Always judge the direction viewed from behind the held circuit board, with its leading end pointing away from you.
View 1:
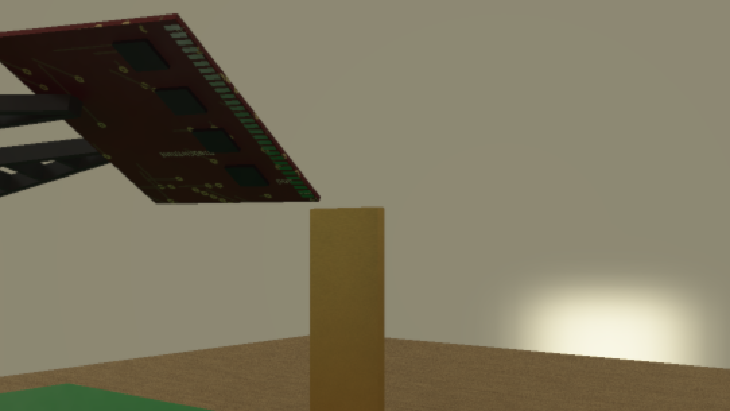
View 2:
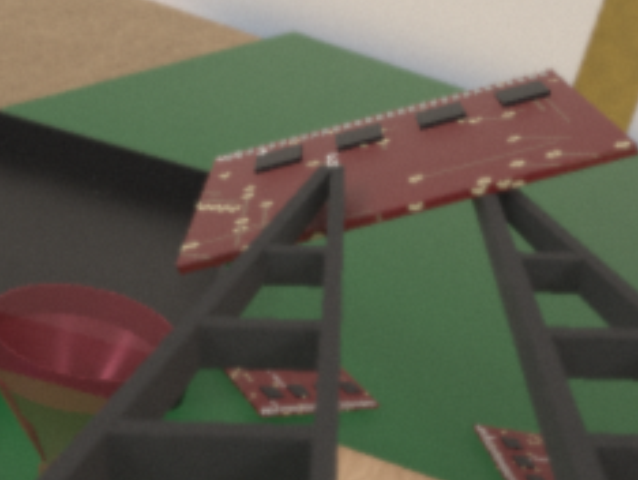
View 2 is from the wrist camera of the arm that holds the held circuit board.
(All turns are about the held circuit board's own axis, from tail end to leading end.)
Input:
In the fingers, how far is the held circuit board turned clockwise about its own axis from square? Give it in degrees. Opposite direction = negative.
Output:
-16.7
